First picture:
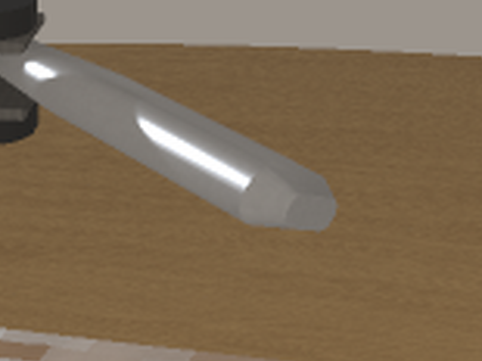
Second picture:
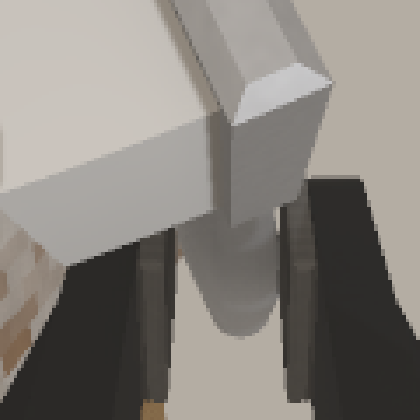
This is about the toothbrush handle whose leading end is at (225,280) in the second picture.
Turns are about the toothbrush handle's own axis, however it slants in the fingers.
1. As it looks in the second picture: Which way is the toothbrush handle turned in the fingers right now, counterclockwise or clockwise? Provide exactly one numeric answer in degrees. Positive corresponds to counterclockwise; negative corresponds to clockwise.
24
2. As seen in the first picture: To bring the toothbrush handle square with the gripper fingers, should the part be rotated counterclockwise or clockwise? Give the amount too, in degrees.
24° counterclockwise
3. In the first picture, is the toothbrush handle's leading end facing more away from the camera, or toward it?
Toward
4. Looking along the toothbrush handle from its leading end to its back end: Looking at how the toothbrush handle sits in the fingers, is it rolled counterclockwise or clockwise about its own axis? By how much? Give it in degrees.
24° clockwise
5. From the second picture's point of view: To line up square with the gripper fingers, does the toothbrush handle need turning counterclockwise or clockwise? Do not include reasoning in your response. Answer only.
Clockwise
